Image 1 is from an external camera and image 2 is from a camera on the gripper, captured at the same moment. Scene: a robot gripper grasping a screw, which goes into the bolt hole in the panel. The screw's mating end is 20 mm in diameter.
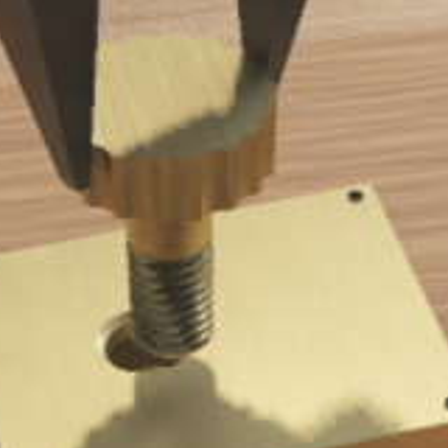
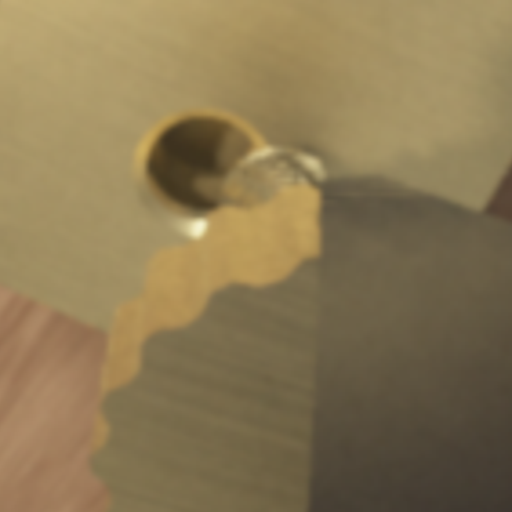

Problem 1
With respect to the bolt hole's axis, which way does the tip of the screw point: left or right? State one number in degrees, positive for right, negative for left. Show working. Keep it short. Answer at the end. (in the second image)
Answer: Tip at (277, 201)
30 mm back along its center line: (298, 288)
If it were straight, that would be at (285, 295)
The difference has a component of 13.0 px right
At about 7.48 px/mm, that's 13.0 / 7.48 = 1.7 mm
Its back end leans asin(1.7 / 30) = 3° that way, so its tip points left
Answer: -3
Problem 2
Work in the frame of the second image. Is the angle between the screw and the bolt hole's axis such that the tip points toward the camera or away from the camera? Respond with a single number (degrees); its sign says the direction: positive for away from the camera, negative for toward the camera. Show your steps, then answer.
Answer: If it were straight, the screw would be seen about 26° from end-on
It's seen about 24° from end-on
Its back end leans 26 - 24 = 2° toward the camera, so its tip points away from the camera
Answer: 2
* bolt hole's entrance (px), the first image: (146, 339)
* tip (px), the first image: (172, 332)
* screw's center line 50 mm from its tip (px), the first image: (167, 158)
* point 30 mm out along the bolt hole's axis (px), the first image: (133, 239)
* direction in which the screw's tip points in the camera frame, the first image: [-0.02, 0.76, 0.64]
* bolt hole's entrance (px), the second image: (203, 174)
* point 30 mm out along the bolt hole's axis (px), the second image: (193, 257)
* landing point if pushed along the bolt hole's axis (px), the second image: (275, 176)
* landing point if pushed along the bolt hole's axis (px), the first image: (176, 365)
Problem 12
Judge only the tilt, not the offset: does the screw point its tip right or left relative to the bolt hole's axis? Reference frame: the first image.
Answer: left
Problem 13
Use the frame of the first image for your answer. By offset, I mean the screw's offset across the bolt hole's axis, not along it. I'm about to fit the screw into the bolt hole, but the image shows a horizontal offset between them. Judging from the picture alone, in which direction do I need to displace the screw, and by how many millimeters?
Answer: Left, 6.5 mm.
